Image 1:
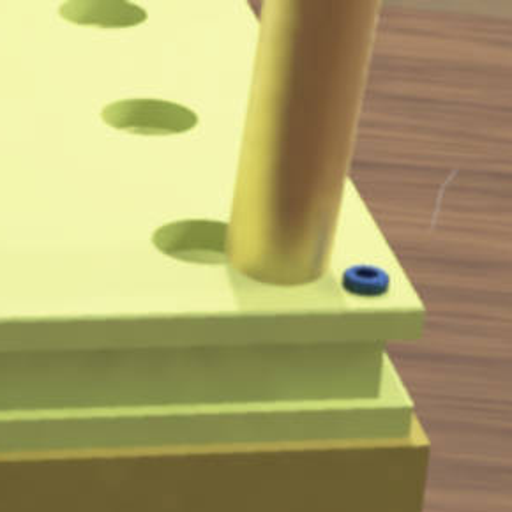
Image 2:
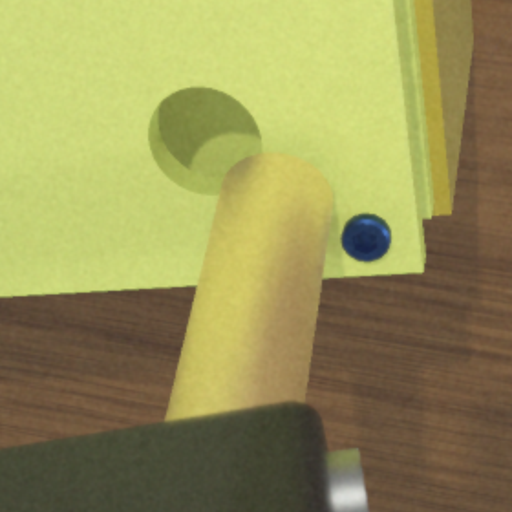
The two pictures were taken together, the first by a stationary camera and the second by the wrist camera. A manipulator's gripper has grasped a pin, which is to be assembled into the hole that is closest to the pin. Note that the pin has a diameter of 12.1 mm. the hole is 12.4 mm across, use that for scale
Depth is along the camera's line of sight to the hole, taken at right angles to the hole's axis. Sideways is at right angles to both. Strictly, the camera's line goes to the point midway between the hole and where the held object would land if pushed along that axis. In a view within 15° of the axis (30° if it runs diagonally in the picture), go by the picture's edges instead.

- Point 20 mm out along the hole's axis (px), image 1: x=217, y=76
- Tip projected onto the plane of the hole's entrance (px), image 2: x=279, y=191
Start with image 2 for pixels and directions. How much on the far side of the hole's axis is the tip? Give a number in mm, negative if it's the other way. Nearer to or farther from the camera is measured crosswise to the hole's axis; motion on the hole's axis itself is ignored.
1.6
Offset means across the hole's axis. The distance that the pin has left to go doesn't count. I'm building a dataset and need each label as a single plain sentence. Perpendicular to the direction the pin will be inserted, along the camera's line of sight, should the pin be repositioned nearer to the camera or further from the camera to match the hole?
It should be repositioned nearer to the camera.
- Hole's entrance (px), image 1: x=205, y=241
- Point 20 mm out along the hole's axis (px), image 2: x=154, y=241
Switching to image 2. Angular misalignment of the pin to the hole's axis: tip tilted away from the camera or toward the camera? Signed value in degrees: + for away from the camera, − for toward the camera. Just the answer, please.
-10
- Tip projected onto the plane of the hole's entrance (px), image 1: x=277, y=264
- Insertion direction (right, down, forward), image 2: [0.22, -0.64, 0.74]
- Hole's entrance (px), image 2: x=204, y=142
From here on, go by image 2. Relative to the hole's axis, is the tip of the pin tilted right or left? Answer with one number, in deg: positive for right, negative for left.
-7
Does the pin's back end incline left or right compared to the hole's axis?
Right
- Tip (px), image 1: x=278, y=253
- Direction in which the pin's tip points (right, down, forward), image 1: [-0.13, 0.73, 0.67]
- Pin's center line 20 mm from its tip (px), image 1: x=303, y=104
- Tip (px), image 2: x=276, y=198
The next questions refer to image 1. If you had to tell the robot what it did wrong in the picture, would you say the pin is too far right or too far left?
I'd say it's too far right.
